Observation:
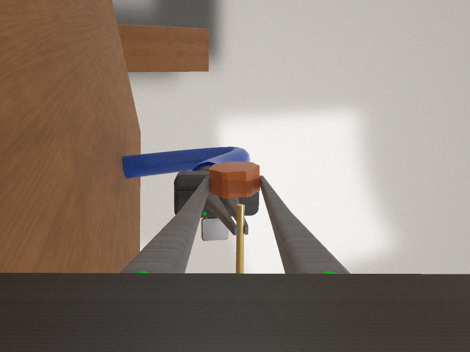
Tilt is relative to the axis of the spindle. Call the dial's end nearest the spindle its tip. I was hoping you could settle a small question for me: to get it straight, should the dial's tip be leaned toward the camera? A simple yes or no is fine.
Yes
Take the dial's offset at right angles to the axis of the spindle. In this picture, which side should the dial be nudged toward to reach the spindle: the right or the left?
It should be nudged toward the right.
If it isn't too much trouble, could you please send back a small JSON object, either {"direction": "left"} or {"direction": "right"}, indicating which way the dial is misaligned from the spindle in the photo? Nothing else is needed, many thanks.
{"direction": "left"}
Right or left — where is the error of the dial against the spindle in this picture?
Left
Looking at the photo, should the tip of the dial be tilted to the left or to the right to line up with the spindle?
To the left.
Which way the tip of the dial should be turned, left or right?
It should be turned to the left.
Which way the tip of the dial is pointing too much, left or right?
It points too much to the right.
